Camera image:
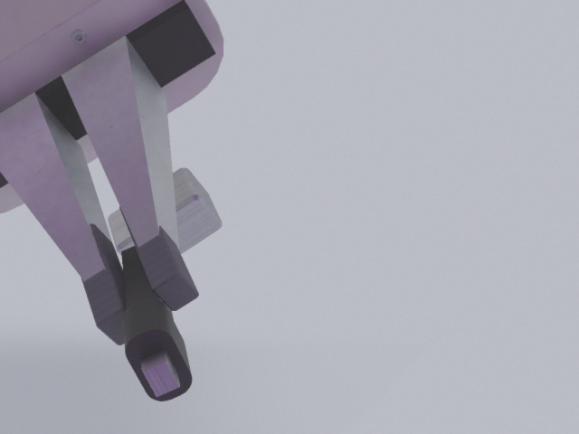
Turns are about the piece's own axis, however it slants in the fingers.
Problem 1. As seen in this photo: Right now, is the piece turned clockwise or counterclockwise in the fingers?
Clockwise

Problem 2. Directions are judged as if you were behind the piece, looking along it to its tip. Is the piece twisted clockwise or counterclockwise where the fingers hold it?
Counterclockwise

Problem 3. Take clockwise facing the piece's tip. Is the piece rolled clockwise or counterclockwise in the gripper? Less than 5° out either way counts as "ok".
Clockwise
